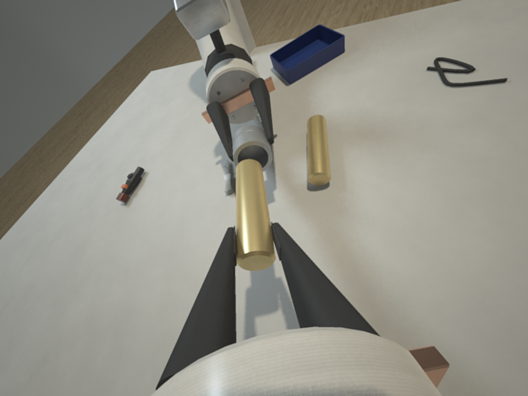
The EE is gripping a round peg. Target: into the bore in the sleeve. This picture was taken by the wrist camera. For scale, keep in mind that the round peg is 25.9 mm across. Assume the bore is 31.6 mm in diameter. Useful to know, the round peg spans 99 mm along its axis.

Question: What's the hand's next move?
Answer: Tilt the round peg's back end 2° right, pivoting on its tip. Shift the round peg 5.7 mm right and 2.8 mm toward the camera. Then push it straight in.
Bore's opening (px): [253, 159]
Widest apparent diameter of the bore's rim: 31 px
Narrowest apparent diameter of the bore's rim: 26 px
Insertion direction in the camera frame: [-0.14, -0.70, 0.70]
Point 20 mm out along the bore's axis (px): [255, 170]
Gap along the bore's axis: 11.7 mm
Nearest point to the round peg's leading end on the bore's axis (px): [254, 165]
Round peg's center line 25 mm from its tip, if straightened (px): [251, 185]
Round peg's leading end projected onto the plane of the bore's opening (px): [248, 162]
